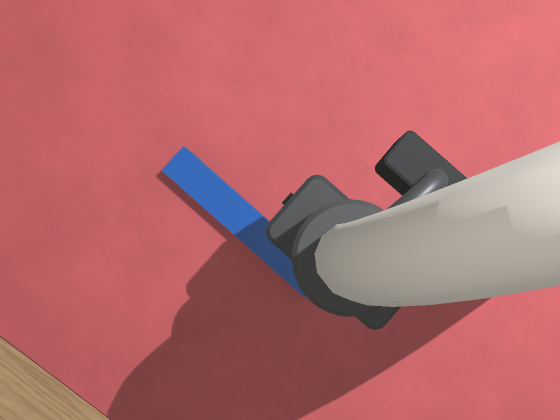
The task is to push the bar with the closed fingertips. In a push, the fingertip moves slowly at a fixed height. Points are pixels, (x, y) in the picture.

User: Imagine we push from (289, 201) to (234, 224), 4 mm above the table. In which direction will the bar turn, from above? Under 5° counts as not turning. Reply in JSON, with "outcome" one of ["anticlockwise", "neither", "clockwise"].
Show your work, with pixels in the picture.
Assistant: In the picture, it goes mostly left.
The center of mass is at (244, 221).
The push's line passes through the center of mass.
Pushing left, through the center of mass, slides it with almost no turn.
Answer: {"outcome": "neither"}
